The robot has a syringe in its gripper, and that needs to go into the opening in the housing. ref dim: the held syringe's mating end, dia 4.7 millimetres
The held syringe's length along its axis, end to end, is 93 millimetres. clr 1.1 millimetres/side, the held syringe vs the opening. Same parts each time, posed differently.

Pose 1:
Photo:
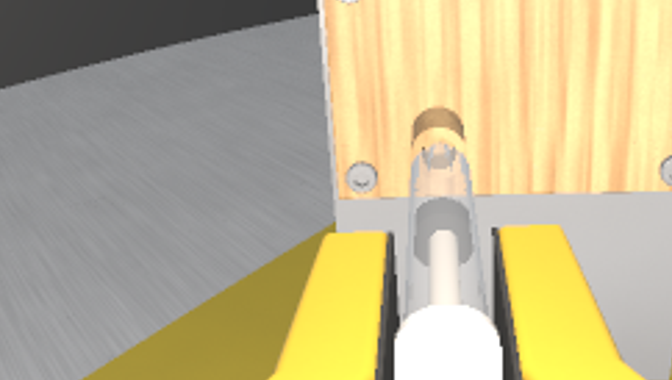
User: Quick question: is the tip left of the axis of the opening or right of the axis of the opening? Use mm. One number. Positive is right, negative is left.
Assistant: 0.1

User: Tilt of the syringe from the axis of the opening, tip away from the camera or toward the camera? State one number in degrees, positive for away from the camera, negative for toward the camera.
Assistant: 0

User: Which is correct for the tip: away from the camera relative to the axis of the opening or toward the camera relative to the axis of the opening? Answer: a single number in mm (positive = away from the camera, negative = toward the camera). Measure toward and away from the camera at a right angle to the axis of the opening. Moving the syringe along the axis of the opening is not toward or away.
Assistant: -1.3
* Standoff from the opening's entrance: 2.0 mm

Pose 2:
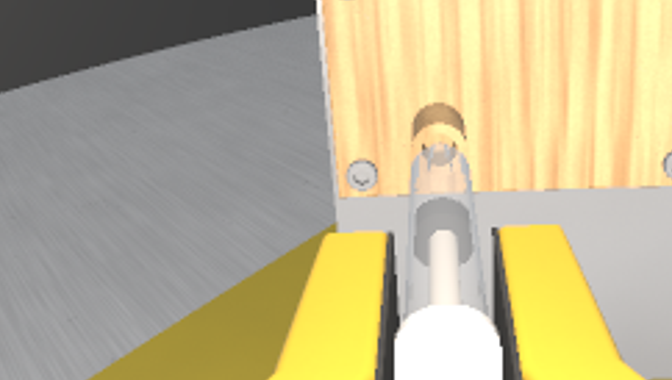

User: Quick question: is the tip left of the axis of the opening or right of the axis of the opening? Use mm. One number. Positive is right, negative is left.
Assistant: 0.0

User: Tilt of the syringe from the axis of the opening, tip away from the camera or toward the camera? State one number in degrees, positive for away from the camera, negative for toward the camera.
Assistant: 0

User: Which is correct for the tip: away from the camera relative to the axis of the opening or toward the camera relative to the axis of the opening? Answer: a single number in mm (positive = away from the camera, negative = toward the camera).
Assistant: 0.0
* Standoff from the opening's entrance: 0.5 mm
